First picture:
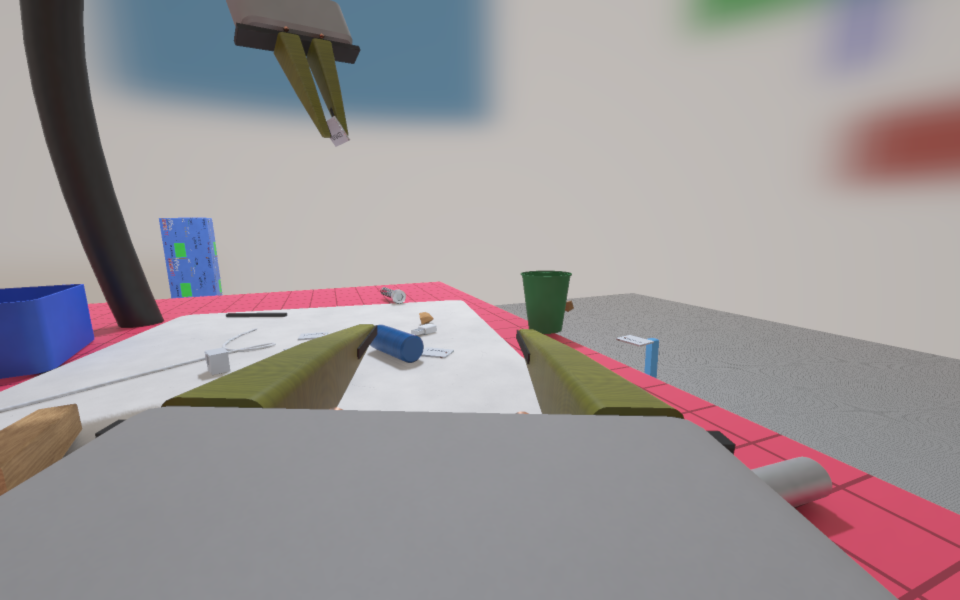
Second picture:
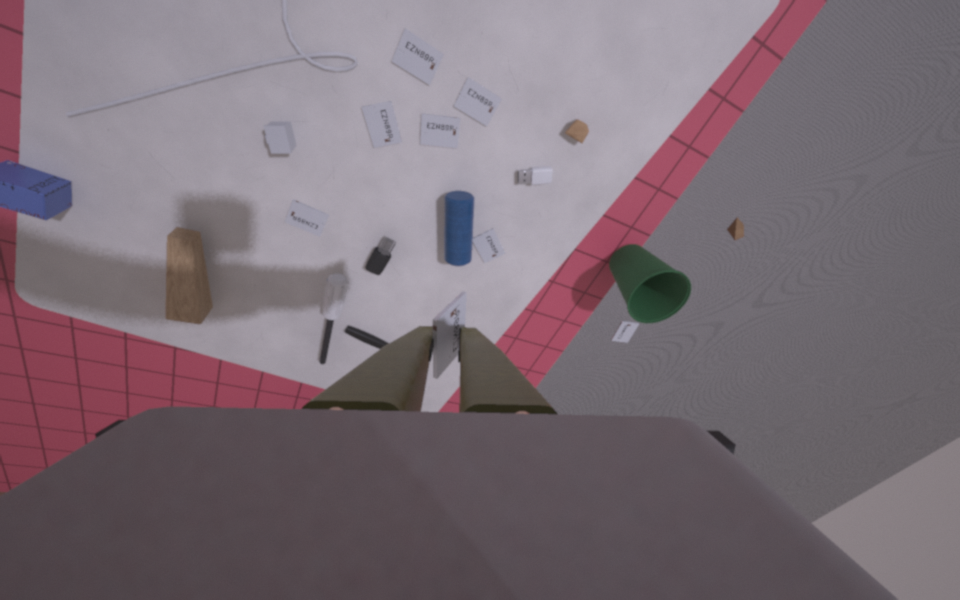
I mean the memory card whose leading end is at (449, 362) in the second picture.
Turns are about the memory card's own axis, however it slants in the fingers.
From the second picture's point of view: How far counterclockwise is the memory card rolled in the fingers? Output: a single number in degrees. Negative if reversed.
-28
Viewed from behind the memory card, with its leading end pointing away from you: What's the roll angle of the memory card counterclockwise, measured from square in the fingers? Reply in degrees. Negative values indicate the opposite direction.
-28
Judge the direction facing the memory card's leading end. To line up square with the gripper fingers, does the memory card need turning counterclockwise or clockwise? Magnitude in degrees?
Clockwise, 28°
